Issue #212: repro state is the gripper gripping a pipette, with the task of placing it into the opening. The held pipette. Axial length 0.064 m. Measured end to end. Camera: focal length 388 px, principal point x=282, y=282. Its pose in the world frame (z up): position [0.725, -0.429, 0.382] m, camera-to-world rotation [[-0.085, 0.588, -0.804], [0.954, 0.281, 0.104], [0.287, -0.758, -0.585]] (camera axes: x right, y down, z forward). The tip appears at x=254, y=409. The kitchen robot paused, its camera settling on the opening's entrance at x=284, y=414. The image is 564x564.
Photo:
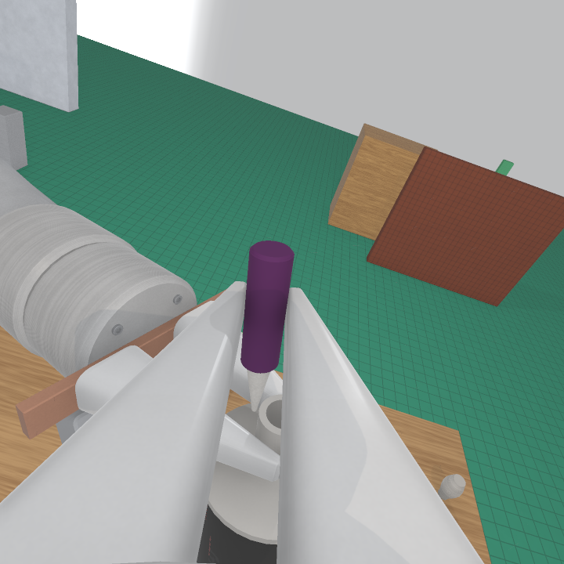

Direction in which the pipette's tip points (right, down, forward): [-0.11, 0.86, 0.49]

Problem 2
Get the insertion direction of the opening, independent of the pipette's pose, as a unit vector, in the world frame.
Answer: [0.11, 0.17, -0.98]
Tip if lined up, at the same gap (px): x=287, y=399

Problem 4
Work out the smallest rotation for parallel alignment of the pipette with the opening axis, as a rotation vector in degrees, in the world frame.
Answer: [-1, 1, 0]

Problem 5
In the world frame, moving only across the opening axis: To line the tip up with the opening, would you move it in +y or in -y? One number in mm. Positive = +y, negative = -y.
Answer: 11.7
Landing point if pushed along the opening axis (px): x=252, y=424

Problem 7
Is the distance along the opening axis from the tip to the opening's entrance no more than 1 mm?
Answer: No
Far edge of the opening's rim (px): x=286, y=400
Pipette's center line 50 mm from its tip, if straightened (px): x=270, y=293

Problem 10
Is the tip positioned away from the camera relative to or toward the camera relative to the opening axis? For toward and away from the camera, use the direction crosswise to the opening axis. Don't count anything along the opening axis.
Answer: Toward

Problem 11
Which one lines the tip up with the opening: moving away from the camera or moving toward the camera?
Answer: Away

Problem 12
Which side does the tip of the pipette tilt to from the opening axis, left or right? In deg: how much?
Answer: Right, 1°
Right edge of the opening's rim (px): x=302, y=417

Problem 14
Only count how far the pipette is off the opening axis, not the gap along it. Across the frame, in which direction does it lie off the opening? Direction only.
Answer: left
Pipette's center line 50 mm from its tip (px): x=267, y=292
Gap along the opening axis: 8.3 mm
